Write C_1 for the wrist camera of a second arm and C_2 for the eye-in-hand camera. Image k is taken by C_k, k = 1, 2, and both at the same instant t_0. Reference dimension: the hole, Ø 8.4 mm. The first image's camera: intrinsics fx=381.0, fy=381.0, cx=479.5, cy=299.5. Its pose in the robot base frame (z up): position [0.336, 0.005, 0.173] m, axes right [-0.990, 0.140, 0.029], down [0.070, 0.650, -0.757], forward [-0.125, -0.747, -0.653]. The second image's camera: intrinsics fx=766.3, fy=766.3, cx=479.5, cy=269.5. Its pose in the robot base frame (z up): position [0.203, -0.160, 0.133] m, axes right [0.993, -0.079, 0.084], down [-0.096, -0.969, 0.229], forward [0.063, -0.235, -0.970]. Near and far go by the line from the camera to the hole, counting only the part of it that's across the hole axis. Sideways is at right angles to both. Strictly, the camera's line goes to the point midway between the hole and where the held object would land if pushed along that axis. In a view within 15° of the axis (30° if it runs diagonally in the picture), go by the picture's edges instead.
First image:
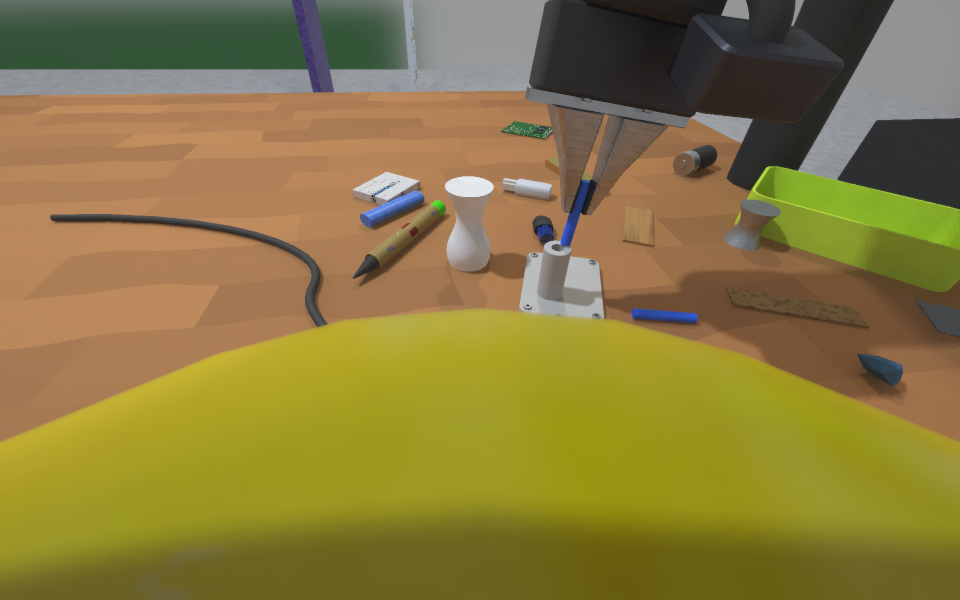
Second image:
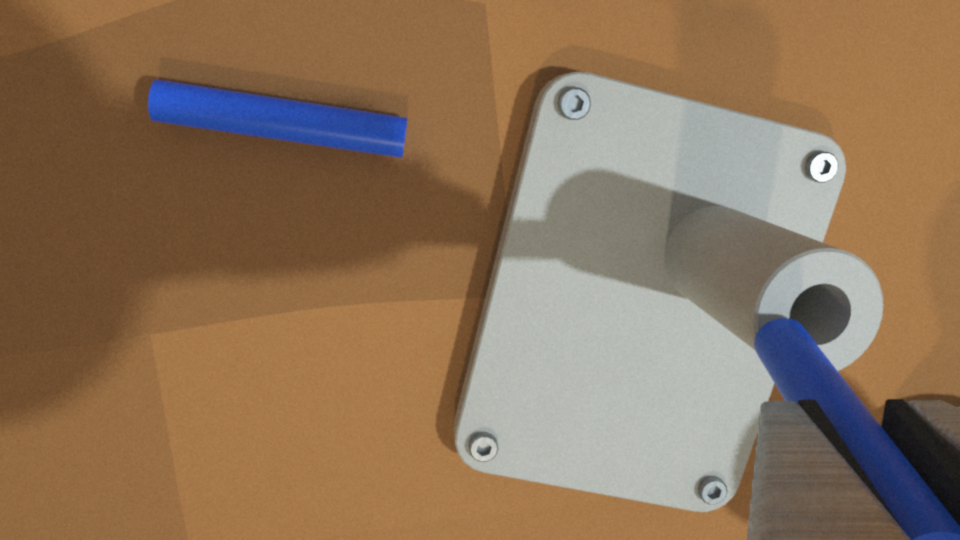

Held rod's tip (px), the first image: [565, 243]
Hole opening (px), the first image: [557, 247]
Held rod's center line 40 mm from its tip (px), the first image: [584, 182]
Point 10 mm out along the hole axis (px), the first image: [560, 234]
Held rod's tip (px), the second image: [780, 341]
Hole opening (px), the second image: [820, 314]
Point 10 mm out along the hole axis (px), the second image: [863, 338]
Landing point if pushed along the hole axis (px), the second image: [777, 339]
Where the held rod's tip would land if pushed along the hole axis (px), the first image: [565, 244]
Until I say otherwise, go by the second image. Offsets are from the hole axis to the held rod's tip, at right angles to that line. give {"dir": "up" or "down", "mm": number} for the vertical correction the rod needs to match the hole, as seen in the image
{"dir": "up", "mm": 5.7}
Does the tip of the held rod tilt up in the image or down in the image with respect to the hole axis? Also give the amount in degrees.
Up, 11°
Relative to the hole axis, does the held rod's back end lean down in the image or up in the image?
Down
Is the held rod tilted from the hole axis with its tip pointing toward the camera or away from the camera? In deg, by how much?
Away, 3°
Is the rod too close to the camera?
Yes.
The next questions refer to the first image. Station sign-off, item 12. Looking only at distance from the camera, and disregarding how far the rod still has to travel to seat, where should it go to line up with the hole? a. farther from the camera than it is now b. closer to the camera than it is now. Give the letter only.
b
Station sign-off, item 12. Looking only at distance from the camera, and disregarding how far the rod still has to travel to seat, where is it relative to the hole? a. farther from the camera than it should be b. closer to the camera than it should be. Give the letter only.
a
